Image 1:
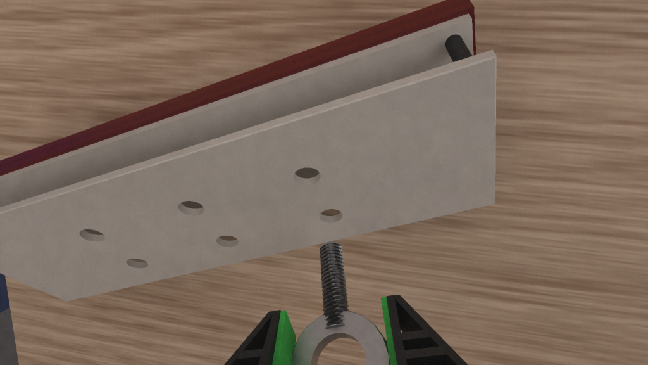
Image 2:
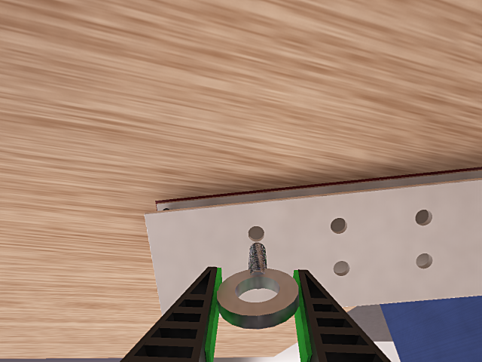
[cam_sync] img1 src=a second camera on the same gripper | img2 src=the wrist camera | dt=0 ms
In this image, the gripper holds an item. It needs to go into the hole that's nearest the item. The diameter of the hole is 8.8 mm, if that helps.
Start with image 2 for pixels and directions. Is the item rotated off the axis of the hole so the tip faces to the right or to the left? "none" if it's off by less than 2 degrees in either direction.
none

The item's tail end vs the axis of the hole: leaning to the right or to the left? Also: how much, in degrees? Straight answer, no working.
Left, 1 degree

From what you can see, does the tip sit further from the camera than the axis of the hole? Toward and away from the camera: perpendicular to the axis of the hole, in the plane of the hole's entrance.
Yes
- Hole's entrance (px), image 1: [331, 216]
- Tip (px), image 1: [330, 247]
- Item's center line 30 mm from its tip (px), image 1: [338, 337]
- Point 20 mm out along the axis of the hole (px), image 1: [334, 264]
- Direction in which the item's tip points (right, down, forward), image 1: [-0.06, -0.75, 0.65]
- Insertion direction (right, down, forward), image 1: [-0.05, -0.76, 0.65]
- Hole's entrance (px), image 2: [256, 233]
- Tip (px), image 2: [257, 249]
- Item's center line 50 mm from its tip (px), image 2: [258, 319]
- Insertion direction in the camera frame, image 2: [0.03, -0.16, 0.99]
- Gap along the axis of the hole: 14.5 mm
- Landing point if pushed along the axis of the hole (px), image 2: [257, 238]
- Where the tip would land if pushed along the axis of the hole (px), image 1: [328, 212]

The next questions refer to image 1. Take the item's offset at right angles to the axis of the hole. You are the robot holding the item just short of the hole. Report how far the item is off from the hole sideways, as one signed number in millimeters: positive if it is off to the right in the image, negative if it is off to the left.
-0.9 mm

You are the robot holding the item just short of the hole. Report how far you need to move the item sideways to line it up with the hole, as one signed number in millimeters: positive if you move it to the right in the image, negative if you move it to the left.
+0.9 mm
